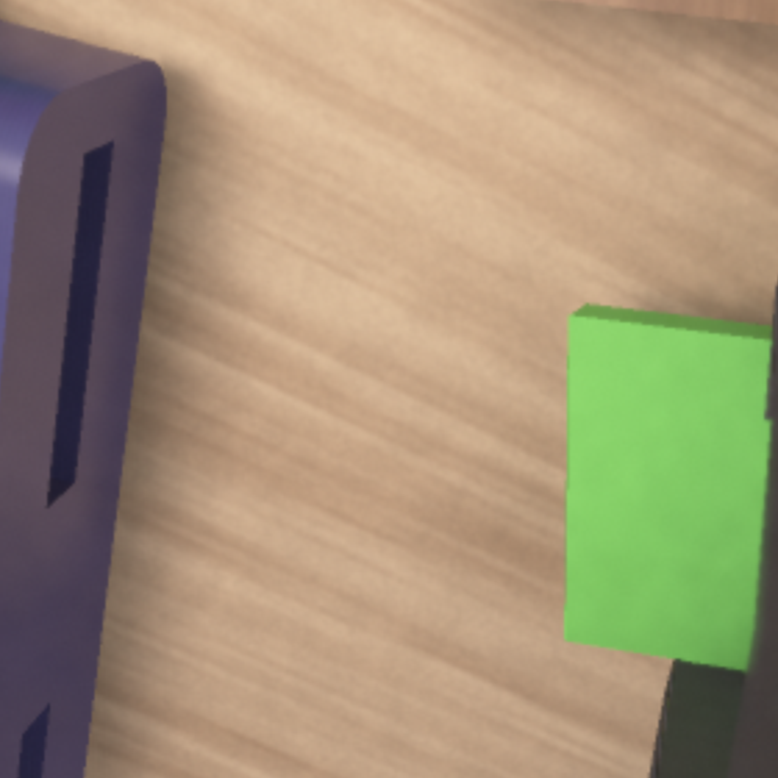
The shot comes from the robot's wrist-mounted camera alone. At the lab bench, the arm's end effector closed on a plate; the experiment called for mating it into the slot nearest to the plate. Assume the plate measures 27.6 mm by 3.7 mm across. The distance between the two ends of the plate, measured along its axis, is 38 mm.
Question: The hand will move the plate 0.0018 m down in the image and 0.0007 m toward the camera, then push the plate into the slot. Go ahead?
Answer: Not yet. That move goes the wrong way. Tilt the plate's tail end 5.7° down in the image and 16.1° away from the camera, pivoting on its leading end. Shift the plate 0.0018 m up in the image and 0.0007 m toward the camera. Then slide it straight in.
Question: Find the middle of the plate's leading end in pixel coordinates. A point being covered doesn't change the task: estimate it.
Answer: (573, 475)
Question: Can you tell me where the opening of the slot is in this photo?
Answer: (79, 328)
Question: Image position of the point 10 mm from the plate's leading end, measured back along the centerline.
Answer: (694, 493)
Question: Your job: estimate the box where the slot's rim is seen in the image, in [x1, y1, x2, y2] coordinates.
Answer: [46, 139, 114, 509]
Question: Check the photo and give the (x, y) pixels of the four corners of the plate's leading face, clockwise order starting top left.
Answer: (567, 315), (584, 302), (579, 621), (563, 640)
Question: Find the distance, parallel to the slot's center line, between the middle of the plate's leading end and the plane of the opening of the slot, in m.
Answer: 0.0393 m
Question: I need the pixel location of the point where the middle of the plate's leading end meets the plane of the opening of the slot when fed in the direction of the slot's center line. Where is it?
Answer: (76, 352)
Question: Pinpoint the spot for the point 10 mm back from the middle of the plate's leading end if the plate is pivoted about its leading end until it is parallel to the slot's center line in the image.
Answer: (695, 506)
